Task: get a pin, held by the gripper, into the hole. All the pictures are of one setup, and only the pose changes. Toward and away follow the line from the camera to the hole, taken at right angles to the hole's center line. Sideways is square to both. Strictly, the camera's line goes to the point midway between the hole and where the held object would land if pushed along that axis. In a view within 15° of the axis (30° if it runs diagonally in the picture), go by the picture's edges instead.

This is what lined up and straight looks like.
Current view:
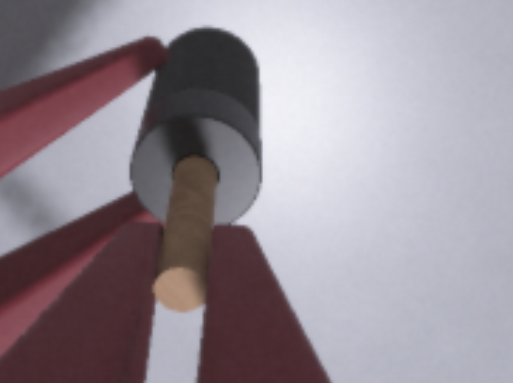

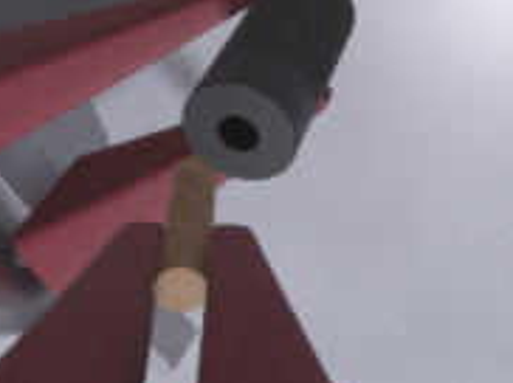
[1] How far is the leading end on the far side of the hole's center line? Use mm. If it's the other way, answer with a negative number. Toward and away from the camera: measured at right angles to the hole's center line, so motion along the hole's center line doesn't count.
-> -0.7
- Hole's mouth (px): (238, 133)

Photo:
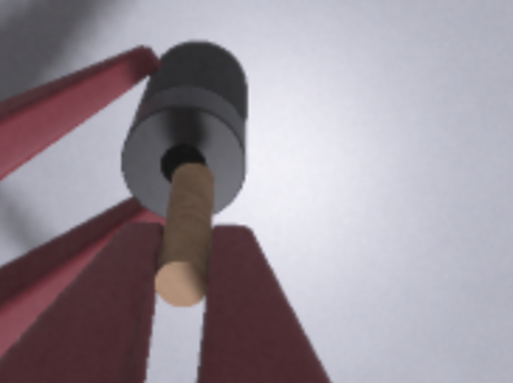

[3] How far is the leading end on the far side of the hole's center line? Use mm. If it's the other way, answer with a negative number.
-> -0.3
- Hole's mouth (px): (183, 165)

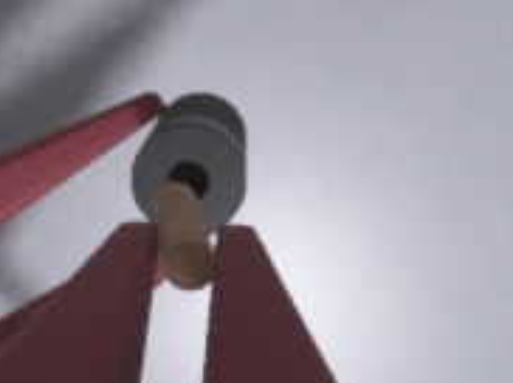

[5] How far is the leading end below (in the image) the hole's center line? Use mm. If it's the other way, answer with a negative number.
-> -0.8
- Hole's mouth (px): (188, 181)

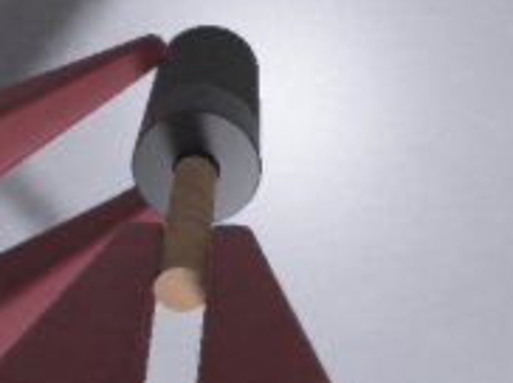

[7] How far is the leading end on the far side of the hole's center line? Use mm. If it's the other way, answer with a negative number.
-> -0.3
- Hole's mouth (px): (196, 169)

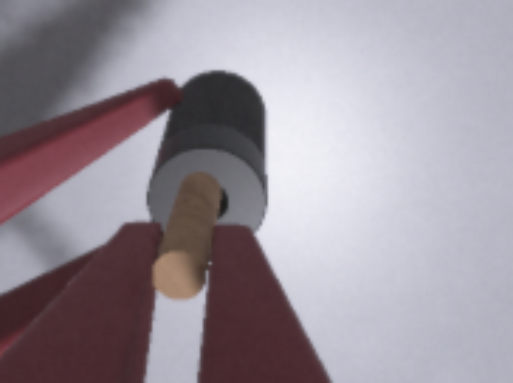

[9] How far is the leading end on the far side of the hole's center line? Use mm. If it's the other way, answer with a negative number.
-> -6.6
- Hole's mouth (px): (206, 202)

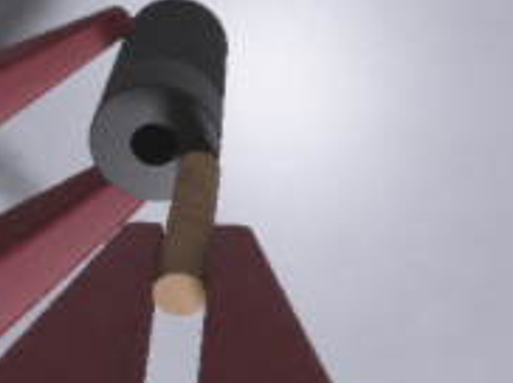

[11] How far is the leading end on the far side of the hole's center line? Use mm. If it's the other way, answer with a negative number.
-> 2.2
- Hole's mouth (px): (154, 145)

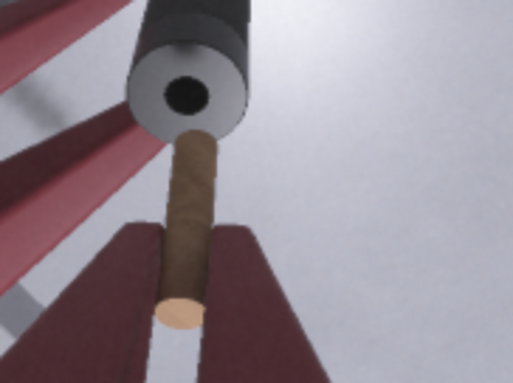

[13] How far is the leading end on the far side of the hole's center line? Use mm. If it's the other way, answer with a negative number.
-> -0.3
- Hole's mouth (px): (186, 96)
